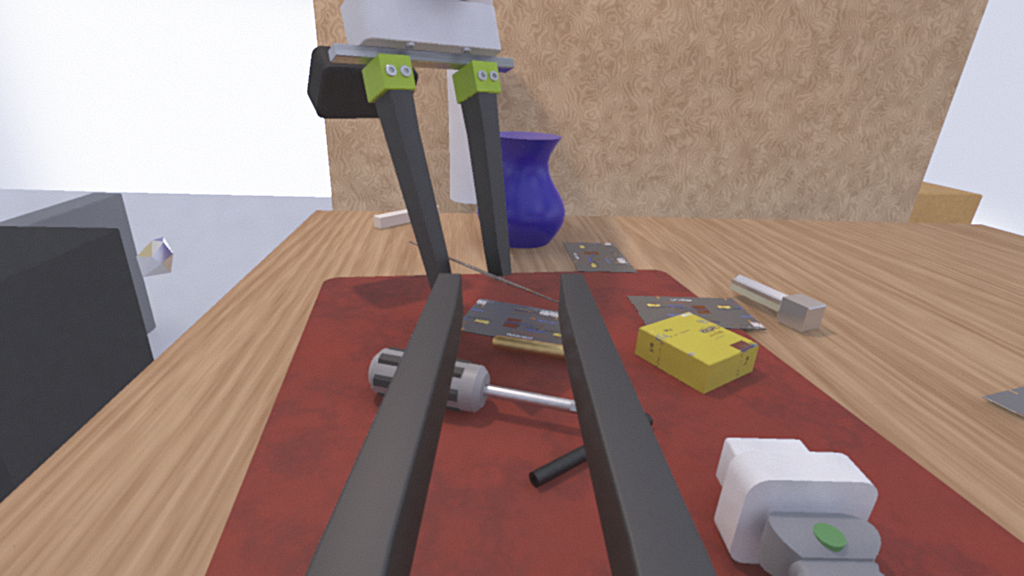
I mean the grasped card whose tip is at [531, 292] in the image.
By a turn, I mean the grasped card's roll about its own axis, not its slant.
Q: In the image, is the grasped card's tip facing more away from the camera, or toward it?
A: Toward
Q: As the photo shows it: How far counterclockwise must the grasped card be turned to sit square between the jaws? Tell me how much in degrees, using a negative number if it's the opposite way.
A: 28.0
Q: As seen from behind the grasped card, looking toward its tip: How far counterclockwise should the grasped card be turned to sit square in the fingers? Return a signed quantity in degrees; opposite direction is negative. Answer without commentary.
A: -28.0
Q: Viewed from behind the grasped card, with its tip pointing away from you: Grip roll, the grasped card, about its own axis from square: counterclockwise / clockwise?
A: Counterclockwise
